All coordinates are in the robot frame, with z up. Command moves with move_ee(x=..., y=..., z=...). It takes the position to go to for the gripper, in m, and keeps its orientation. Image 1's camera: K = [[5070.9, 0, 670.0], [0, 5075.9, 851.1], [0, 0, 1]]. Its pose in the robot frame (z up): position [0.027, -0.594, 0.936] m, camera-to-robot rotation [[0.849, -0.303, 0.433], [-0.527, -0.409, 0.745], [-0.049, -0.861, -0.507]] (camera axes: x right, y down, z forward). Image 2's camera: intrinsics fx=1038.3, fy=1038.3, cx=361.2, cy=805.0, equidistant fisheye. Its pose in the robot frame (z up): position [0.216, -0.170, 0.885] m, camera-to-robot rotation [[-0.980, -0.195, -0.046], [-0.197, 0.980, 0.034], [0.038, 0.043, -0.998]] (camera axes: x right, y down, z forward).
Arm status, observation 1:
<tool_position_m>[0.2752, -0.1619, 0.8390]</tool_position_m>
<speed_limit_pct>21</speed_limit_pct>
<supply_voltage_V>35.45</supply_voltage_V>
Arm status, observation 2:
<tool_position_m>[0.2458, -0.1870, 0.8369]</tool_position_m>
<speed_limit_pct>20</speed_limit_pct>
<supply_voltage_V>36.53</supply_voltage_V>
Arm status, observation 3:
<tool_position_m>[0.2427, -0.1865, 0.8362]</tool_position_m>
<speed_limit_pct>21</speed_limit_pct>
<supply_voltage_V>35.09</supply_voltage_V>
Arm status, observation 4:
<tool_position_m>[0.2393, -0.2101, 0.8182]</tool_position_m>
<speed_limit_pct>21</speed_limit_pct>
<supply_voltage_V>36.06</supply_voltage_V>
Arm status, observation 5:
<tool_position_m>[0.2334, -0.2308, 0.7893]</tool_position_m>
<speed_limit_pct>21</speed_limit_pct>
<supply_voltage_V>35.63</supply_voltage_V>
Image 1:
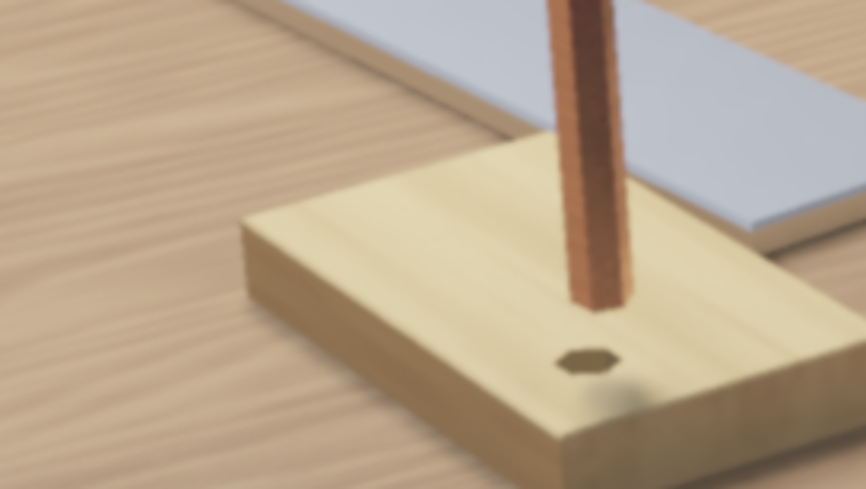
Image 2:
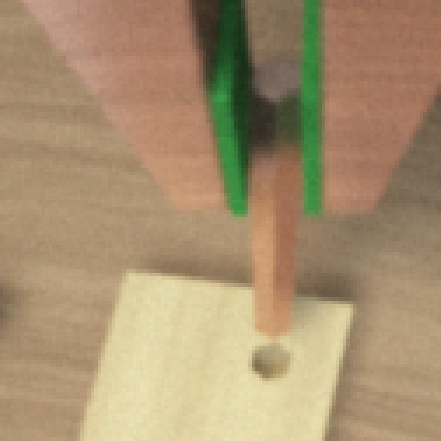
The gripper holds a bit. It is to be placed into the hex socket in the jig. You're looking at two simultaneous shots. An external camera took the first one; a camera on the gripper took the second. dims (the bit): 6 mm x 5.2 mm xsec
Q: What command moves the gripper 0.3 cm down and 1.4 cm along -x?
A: move_ee(x=0.2194, y=-0.2308, z=0.7863)
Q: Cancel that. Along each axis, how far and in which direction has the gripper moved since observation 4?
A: [-0.0059, -0.0207, -0.0289]
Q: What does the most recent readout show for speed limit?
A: 21%
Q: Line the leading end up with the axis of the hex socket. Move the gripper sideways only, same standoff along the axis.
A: move_ee(x=0.2334, y=-0.2276, z=0.7893)
